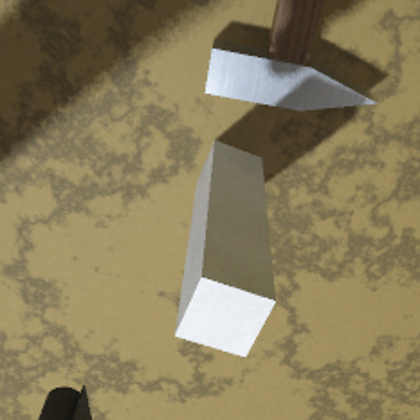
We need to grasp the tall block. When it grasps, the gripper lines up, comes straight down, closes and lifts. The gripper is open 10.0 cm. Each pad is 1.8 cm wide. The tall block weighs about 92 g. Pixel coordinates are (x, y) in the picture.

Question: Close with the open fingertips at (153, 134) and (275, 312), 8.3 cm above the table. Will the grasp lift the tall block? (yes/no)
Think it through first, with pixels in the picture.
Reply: Way in: clear.
The fingers overlap it by 4.5 cm from their tips.
Width at the pads: 4.2 cm
Once gripped, the pads press on it head-on.
Weight: about 92 g
Center of mass: (227, 228), 0.3 cm horizontally from the middle of where it's gripped
The pads can hold that.
Answer: yes
